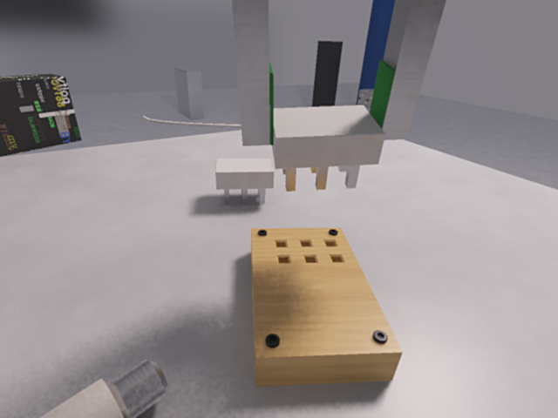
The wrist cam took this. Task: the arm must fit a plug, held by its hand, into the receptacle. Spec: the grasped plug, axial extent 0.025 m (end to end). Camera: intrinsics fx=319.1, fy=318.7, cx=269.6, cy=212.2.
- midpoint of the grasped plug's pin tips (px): x=317, y=178
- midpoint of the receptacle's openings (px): x=308, y=250
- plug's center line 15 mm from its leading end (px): x=320, y=146
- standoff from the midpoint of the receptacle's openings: 35 mm
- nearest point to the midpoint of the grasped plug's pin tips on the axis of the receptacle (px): x=316, y=180
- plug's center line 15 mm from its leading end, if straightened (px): x=321, y=143
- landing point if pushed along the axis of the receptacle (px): x=309, y=249
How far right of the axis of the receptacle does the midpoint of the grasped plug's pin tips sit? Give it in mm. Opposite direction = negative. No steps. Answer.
0
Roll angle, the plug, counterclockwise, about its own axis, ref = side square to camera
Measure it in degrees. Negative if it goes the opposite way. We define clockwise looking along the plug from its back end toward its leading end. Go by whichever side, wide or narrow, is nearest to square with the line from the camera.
13.7
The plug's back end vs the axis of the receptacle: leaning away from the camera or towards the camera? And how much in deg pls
11.1° towards
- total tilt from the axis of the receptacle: 11.1°
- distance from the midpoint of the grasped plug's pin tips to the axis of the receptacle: 1 mm
